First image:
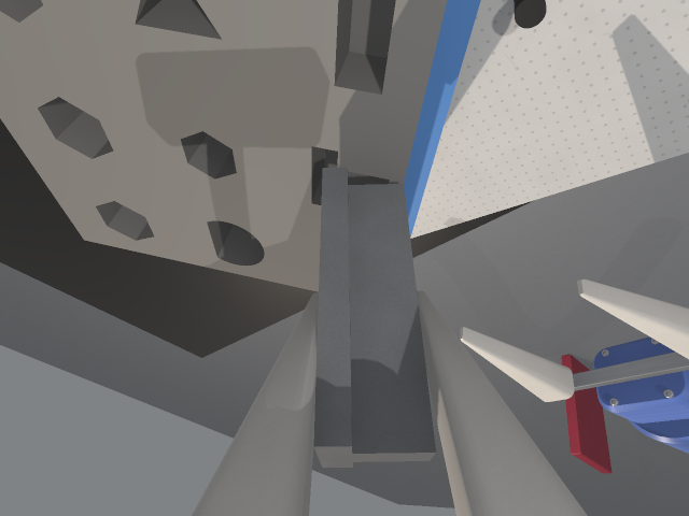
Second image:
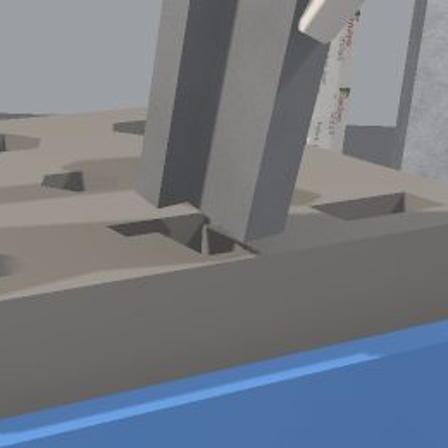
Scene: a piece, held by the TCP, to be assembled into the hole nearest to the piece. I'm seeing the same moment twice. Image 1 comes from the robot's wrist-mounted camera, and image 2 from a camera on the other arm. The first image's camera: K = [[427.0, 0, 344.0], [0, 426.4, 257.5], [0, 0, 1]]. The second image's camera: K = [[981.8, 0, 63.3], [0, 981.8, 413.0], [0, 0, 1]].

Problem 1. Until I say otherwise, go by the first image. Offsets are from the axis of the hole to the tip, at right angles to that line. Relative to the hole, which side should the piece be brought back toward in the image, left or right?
Left
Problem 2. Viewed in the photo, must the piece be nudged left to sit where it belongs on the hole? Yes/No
Yes
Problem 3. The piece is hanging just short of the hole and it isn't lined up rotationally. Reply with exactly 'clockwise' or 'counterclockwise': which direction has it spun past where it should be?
counterclockwise
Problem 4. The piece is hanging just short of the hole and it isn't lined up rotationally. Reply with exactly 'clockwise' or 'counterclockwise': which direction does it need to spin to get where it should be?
clockwise
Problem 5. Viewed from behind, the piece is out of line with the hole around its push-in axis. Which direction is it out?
Counterclockwise
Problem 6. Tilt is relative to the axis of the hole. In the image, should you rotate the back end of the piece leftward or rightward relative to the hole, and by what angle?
Leftward, 13°
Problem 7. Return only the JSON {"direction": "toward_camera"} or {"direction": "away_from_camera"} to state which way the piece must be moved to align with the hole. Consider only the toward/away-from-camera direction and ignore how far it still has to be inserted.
{"direction": "away_from_camera"}
